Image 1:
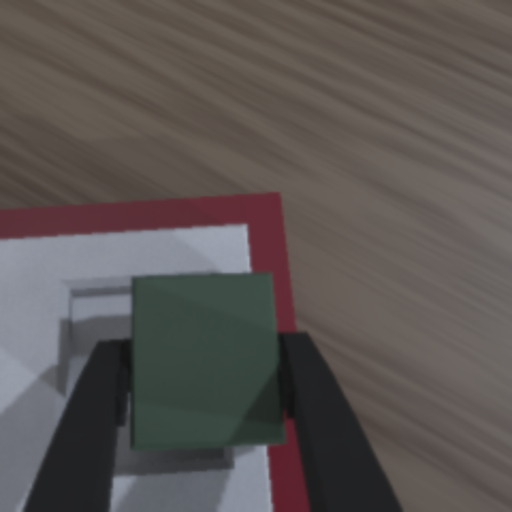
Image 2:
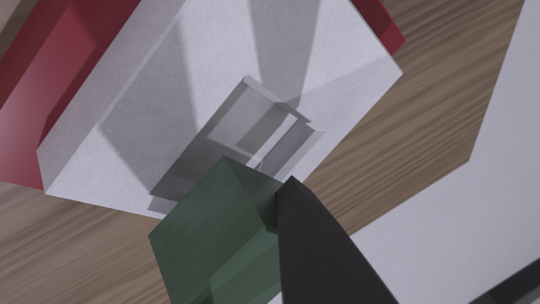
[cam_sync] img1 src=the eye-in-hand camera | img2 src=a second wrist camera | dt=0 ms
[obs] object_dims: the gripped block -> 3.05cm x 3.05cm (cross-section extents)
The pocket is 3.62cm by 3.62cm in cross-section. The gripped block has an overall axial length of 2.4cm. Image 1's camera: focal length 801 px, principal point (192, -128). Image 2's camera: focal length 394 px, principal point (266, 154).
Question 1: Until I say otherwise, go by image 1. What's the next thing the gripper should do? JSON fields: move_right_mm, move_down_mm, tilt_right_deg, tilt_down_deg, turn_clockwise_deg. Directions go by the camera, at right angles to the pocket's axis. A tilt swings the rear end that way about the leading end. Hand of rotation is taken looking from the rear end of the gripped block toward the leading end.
{"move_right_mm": -13.7, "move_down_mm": 0.0, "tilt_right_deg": -3, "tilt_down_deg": 0, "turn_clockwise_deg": -1}
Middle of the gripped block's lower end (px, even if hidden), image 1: (200, 366)
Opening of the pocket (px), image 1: (142, 368)
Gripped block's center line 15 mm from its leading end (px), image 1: (203, 359)
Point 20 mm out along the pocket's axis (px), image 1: (136, 360)
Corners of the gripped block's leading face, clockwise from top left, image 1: (137, 298), (257, 293), (268, 440), (136, 446)
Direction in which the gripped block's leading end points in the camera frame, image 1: [-0.04, 0.59, 0.80]
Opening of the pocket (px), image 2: (245, 160)
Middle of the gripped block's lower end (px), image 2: (222, 206)
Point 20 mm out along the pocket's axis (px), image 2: (280, 208)
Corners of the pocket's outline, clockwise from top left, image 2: (245, 84), (319, 134), (245, 215), (158, 190)
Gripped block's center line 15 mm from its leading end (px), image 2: (244, 248)
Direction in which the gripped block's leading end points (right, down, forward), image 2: [-0.45, -0.65, 0.61]
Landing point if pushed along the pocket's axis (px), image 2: (214, 193)
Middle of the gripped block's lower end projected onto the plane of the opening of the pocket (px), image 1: (200, 368)
